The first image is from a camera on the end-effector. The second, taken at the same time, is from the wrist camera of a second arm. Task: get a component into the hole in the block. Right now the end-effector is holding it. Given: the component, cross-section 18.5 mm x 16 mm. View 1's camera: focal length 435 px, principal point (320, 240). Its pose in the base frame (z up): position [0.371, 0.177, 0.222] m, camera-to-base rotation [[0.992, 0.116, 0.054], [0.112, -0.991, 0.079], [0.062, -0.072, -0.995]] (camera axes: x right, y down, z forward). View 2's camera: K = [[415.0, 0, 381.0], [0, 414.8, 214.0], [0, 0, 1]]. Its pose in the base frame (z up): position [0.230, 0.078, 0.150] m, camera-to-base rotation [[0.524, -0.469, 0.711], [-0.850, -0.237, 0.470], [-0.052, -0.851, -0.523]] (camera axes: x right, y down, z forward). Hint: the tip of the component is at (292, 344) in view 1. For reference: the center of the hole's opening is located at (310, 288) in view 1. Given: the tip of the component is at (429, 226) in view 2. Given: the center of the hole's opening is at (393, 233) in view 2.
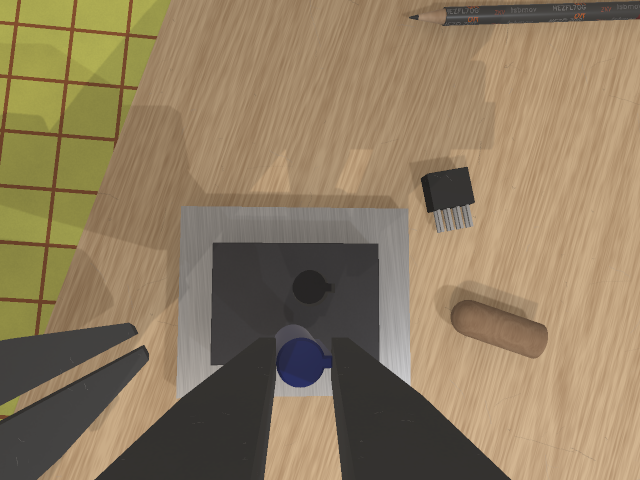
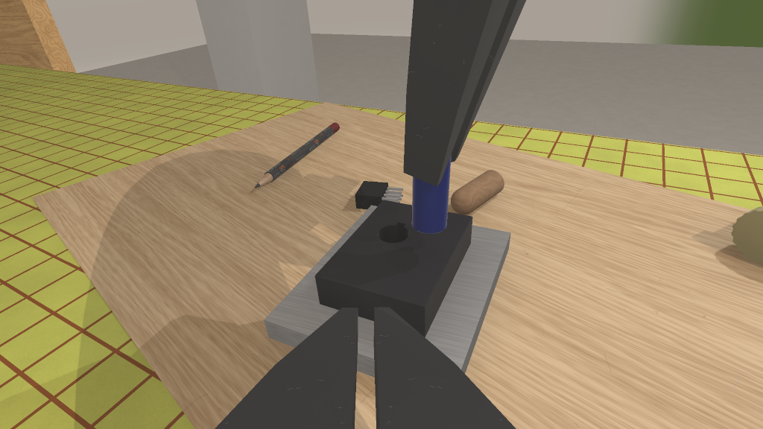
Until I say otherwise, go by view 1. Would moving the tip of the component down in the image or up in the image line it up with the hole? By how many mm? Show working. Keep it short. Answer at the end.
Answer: Tip at (292, 344), hole at (310, 288)
Gap along the axis ≈ 14.5 mm
Pushed straight in, it lands at (292, 338)
Its miss has a component of 50.4 px down in the image
Scale that way ≈ 2.3 px/mm
Offset = 50.4 / 2.3 = 21.9 mm
Answer: 21.9 mm up
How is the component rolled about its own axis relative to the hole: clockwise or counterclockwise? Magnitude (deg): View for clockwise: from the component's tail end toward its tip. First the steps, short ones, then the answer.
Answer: Across its tip, its midline runs from (271, 344) to (313, 343)
Matched to the hole, that would run from (271, 344) to (313, 343)
So it's rolled about 0°
Answer: 0°
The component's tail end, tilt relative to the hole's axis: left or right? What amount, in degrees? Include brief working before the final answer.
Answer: Tip at (292, 344)
30 mm back along its center line: (299, 359)
If it were straight, that would be at (292, 359)
The difference has a component of 6.7 px right
At about 2.99 px/mm, that's 6.7 / 2.99 = 2.2 mm
Its tail end leans asin(2.2 / 30) = 4° that way, so its tip points left
Answer: 4° right
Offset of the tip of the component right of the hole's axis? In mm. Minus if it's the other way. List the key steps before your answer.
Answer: Tip at (292, 344), hole at (310, 288)
Gap along the axis ≈ 14.5 mm
Pushed straight in, it lands at (292, 338)
Its miss has a component of 17.9 px left
Scale that way ≈ 2.28 px/mm
Offset = 17.9 / 2.28 = 7.9 mm
Answer: -7.9
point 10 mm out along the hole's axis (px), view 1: (311, 289)
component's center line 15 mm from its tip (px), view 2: (430, 196)
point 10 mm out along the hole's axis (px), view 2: (392, 217)
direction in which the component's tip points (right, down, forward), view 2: [0.02, 0.88, 0.47]
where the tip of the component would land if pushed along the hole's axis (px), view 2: (428, 251)
